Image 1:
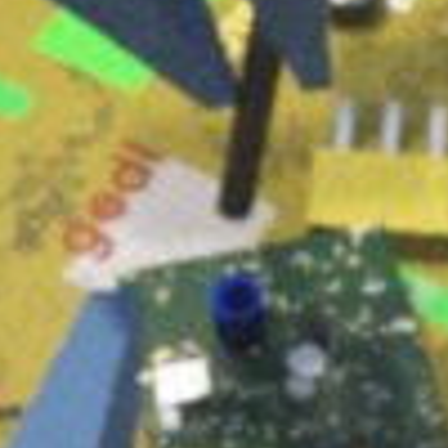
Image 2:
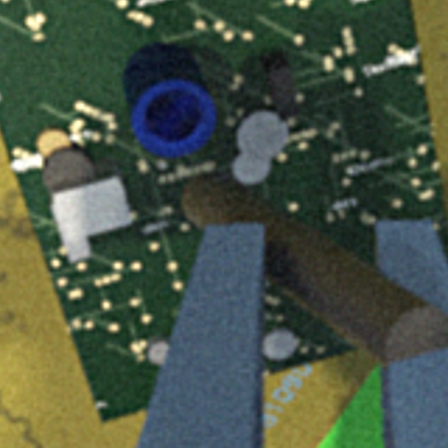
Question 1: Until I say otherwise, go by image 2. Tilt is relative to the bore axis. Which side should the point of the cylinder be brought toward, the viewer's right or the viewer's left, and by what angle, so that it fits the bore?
The viewer's right, 14°
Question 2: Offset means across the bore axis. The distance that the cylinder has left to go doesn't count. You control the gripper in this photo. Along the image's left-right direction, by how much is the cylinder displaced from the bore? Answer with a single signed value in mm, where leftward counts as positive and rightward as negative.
-1.2 mm
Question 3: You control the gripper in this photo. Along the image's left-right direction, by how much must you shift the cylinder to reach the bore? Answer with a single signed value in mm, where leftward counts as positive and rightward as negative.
+1.2 mm
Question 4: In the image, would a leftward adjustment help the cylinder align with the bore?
Yes
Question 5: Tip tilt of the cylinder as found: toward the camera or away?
As found, the tip is tilted 10° away from the camera.
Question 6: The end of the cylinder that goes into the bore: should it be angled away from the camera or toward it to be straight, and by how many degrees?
Toward the camera, 10°
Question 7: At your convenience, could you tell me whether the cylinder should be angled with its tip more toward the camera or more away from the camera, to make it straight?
Toward
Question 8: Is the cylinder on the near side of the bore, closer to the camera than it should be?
Yes
